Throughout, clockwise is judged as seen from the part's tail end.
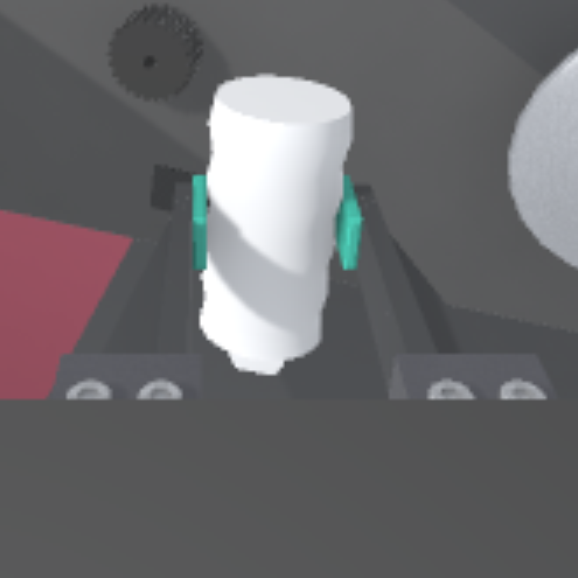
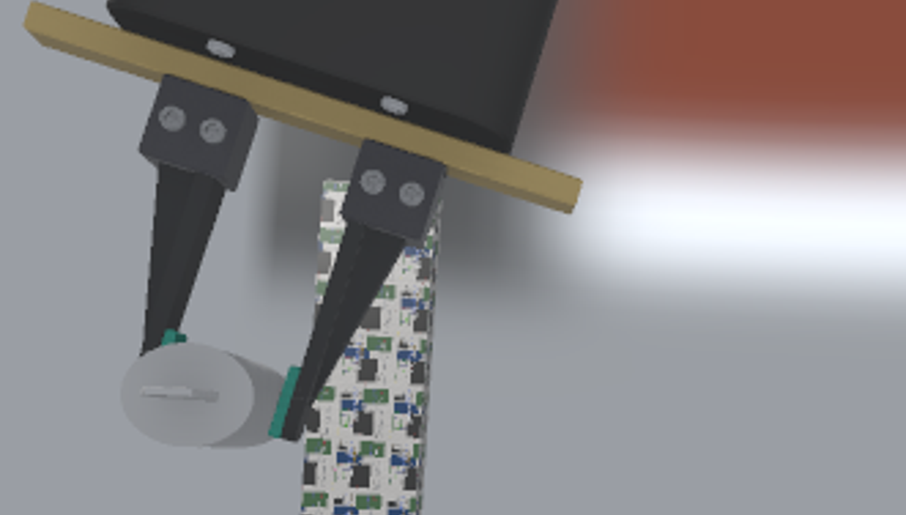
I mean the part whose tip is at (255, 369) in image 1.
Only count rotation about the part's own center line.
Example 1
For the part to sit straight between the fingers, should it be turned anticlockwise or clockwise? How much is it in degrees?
13 degrees anticlockwise
